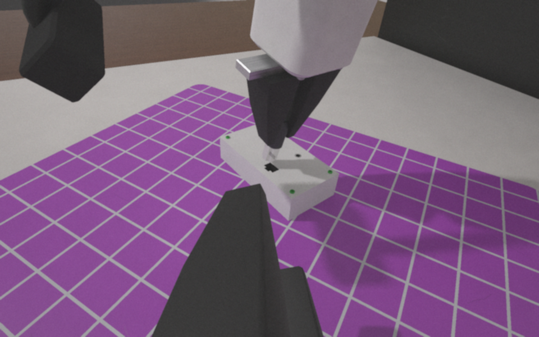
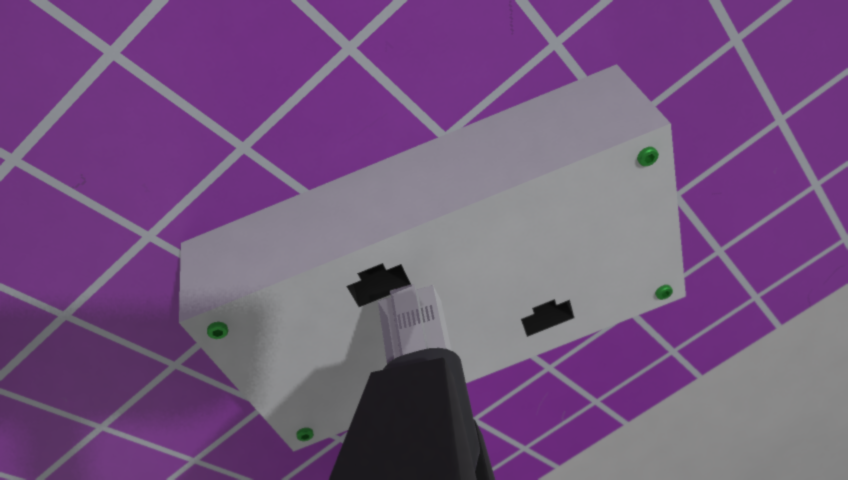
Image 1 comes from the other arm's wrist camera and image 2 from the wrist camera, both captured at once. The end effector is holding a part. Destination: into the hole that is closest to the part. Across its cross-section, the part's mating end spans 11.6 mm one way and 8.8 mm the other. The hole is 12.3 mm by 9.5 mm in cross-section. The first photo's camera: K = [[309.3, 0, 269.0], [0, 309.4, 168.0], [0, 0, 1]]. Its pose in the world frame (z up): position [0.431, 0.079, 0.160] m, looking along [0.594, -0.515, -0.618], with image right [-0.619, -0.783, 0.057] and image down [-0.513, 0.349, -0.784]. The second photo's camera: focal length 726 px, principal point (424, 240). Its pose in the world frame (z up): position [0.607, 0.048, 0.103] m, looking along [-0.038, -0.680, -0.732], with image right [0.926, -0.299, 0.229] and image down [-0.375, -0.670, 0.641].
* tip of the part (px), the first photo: (268, 158)
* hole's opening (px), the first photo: (271, 167)
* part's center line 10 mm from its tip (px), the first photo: (271, 148)
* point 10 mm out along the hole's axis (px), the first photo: (272, 158)
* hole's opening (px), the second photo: (379, 286)
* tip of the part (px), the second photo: (409, 300)
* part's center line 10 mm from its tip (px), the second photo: (417, 342)
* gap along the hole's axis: 6.6 mm
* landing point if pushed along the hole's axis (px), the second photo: (402, 278)
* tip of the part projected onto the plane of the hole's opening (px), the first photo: (268, 164)
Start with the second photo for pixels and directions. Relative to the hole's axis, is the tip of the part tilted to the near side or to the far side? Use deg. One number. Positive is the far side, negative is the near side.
-11
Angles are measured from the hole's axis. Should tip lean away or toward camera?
away
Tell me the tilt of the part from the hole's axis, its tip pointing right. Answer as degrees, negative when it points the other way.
6
